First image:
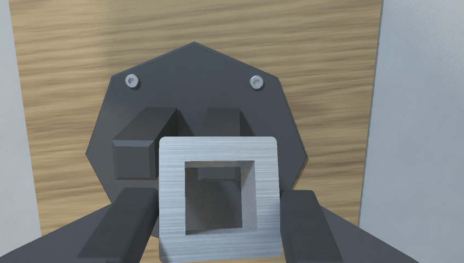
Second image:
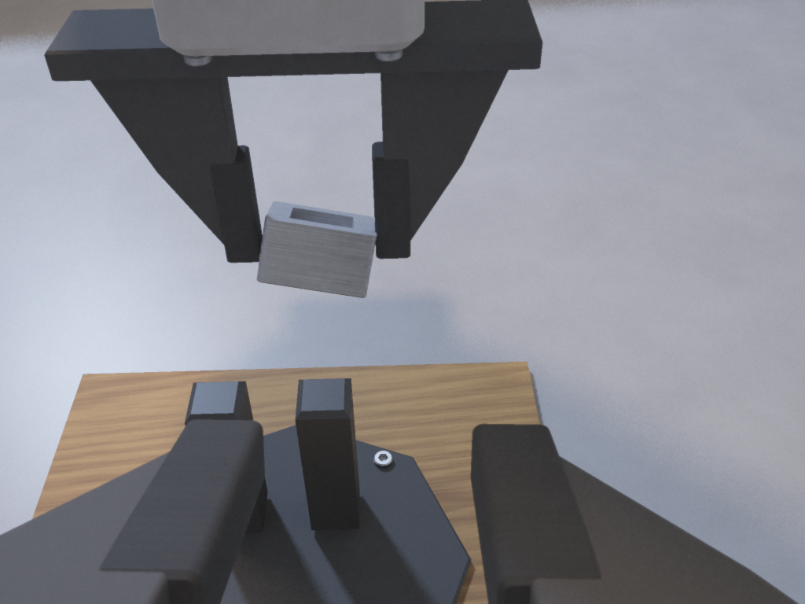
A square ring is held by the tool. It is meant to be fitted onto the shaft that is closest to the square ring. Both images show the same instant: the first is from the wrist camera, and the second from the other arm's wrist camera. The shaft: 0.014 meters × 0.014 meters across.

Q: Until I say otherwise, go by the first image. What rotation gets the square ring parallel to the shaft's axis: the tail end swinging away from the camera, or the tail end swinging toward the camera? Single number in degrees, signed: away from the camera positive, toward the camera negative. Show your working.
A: Leading end at (211, 197)
10 mm back along its center line: (217, 197)
If it were straight, that would be at (208, 218)
The difference has a component of 19.8 px toward the camera
At about 4.29 px/mm, that's 19.8 / 4.29 = 4.6 mm
Its tail end leans asin(4.6 / 10) = 27° that way, so its leading end points away from the camera
Answer: 27

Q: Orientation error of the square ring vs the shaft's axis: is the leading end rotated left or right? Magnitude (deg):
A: Left, 8°

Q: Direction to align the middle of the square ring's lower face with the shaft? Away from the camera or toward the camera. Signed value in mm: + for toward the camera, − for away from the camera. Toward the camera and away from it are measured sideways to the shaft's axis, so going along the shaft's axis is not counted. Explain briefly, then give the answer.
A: The first image: leading end at (211, 197), shaft at (218, 163)
The second image: leading end at (313, 277), shaft at (323, 394)
Let g be the gap along the axis, d the offset away from the first image's camera, and s the offset to the right in the first image
s ≈ -0.5 mm
In the first image it looks 8.3 mm out along the axis: 0.35 g + 0.93 d + 0.01 s = 8.3
In the second image it looks 27.4 mm out along the axis: 0.67 g - 0.72 d - 0.19 s = 27.4
Solving: g = 35.9 mm, d = -4.6 mm
Answer: -4.6
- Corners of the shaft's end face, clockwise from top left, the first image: (201, 147), (235, 147), (234, 178), (202, 178)
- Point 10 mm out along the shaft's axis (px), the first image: (216, 174)
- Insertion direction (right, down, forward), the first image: [0.02, -0.28, 0.96]
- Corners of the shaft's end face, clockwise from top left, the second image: (303, 379), (344, 378), (343, 409), (301, 411)
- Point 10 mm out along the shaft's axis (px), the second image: (320, 367)
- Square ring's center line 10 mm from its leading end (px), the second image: (319, 235)
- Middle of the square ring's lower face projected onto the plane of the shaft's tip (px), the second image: (324, 380)
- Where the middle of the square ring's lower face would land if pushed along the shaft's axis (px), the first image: (218, 149)
